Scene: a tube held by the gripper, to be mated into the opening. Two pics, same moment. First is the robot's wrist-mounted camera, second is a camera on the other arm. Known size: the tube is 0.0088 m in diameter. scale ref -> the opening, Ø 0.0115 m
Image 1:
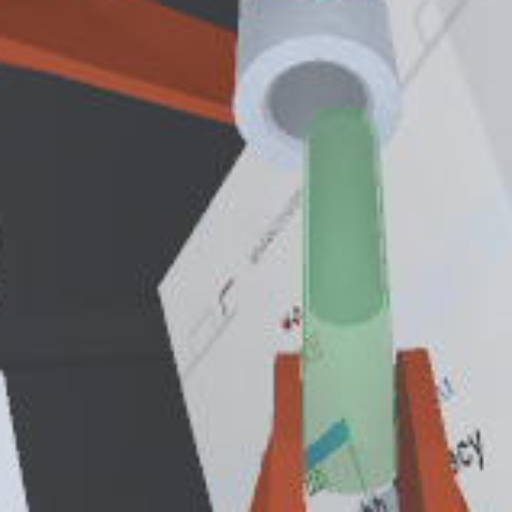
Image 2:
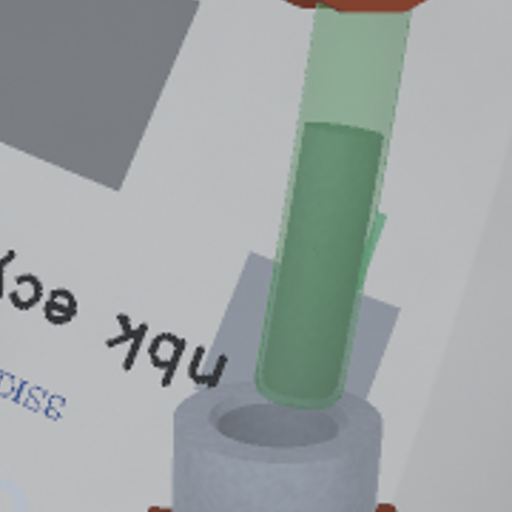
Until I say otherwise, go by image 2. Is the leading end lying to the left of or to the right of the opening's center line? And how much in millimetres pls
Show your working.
Leading end at (297, 393), opening at (278, 418)
Gap along the axis ≈ 1.2 mm
Pushed straight in, it lands at (296, 405)
Its miss has a component of 17.6 px to the right
Scale that way ≈ 10.44 px/mm
Offset = 17.6 / 10.44 = 1.7 mm
Answer: right, 1.7 mm
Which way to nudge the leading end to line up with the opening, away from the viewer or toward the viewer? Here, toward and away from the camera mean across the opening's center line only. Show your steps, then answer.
Image 2: leading end at (297, 393), opening at (278, 418)
Image 1: leading end at (341, 131), opening at (318, 107)
Let g be the gap along the axis, d the offset away from image 2's camera, and s the offset to the right in image 2
s ≈ 1.7 mm
In image 2 it looks 2.5 mm out along the axis: 0.91 g + 0.4 d = 2.5
In image 1 it looks 2.6 mm across the axis (right is positive): 0.94 d - 0.35 s = 2.6
Solving: g = 1.3 mm, d = 3.4 mm
Answer: toward
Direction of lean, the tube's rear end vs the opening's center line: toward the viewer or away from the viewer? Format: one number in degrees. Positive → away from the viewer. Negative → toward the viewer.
1
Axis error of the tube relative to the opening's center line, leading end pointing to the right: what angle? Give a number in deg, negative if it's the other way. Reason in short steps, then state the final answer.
Leading end at (297, 393)
30 mm back along its center line: (350, 91)
If it were straight, that would be at (309, 87)
The difference has a component of 41.7 px to the right
At about 10.84 px/mm, that's 41.7 / 10.84 = 3.8 mm
Its rear end leans asin(3.8 / 30) = 7° that way, so its leading end points to the left
Answer: -7
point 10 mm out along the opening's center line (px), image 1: (320, 157)
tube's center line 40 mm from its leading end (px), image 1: (349, 412)
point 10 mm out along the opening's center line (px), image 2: (282, 319)
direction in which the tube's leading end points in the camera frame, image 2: [-0.15, 0.99, 0.03]
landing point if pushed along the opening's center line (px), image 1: (340, 125)
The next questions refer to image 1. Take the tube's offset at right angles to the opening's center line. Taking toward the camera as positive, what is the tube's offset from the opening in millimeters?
-2.8 mm
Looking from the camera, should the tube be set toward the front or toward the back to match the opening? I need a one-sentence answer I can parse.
It should be set toward the front.
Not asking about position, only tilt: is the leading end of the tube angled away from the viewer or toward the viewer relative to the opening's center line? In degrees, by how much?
toward, 7°
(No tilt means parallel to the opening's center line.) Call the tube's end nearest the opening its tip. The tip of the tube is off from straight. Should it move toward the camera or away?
away
